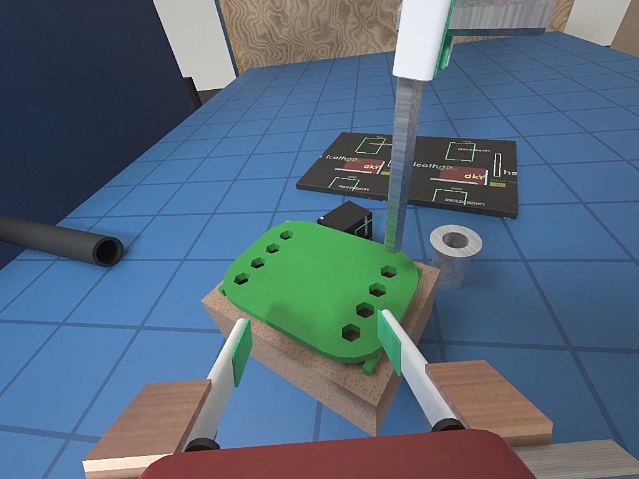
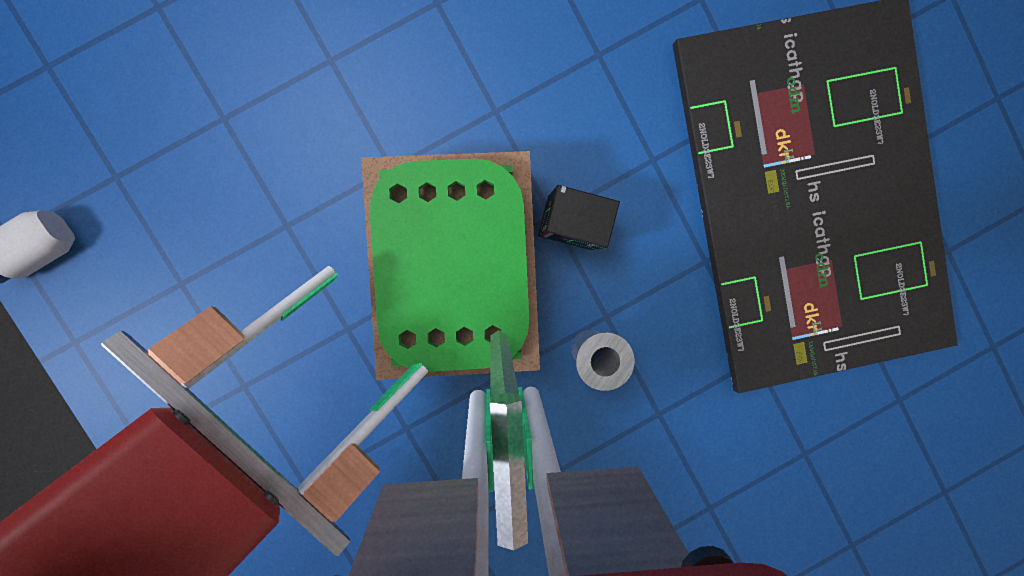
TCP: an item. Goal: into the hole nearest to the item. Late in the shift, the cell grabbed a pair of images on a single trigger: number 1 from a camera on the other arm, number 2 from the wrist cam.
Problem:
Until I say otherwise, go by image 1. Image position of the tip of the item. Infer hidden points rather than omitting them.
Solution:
(392, 248)

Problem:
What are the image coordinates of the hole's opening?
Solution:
(388, 271)

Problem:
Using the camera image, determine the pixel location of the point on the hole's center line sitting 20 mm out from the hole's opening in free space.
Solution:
(390, 237)

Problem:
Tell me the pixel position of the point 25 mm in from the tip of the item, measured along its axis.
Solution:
(397, 199)

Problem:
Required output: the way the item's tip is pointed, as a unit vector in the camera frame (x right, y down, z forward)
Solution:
[0.10, 0.72, 0.69]

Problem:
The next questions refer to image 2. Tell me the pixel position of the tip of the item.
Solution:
(499, 339)

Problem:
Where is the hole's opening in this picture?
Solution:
(493, 334)

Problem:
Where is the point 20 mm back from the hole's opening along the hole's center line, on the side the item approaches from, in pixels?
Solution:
(493, 343)

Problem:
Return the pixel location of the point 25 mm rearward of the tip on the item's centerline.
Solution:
(500, 355)

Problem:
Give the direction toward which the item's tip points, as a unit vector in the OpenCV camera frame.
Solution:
[-0.05, -0.09, 0.99]

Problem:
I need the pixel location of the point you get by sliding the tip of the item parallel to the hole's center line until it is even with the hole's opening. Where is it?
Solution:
(498, 334)

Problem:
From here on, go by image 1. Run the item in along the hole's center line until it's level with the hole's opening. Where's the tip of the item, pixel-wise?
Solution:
(391, 268)

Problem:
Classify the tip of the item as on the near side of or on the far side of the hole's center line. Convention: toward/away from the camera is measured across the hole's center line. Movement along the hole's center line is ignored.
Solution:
Far side

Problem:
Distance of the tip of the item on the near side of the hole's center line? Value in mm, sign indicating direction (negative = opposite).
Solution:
-2.1

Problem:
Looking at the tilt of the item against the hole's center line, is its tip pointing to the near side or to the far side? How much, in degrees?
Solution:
1° to the far side

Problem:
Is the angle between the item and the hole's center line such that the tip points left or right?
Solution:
Left

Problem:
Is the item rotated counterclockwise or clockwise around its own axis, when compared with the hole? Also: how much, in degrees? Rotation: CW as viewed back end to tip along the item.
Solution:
0°
